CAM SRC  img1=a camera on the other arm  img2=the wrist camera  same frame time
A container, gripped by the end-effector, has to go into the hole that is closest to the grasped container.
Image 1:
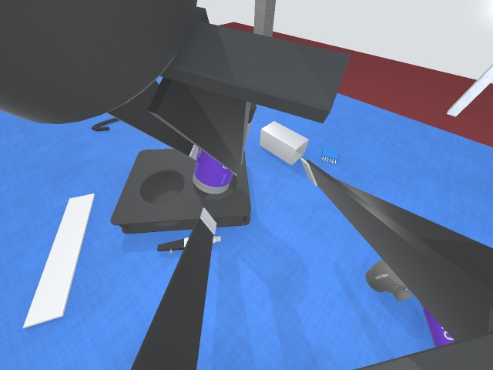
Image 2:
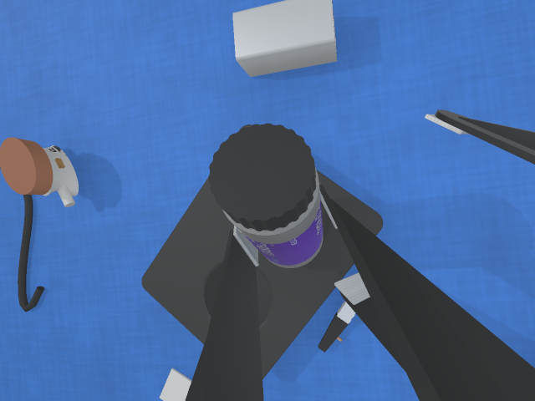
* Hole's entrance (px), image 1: (215, 182)
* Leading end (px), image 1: (211, 182)
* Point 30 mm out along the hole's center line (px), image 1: (211, 163)
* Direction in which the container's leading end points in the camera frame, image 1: [-0.33, 0.72, 0.62]
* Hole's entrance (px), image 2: (289, 224)
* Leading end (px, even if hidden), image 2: (290, 236)
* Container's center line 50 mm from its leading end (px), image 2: (277, 207)
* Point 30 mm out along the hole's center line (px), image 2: (278, 228)
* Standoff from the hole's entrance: 7.3 mm
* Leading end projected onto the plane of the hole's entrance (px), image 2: (292, 234)
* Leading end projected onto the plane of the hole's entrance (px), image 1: (211, 186)

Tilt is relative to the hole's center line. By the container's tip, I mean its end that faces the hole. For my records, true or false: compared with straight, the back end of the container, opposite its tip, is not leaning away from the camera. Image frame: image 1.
False

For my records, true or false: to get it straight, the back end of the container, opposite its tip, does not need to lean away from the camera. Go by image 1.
True

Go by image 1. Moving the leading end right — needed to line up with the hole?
Yes

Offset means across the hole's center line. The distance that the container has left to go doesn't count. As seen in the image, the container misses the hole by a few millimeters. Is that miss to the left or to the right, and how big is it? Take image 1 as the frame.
To the left, 4.8 mm

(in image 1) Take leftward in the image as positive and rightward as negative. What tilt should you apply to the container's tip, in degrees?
-20°

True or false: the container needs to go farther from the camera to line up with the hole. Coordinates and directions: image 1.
True

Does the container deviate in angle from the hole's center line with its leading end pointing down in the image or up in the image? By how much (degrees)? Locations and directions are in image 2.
Down, 21 degrees

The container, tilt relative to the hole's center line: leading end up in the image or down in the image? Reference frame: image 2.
Down
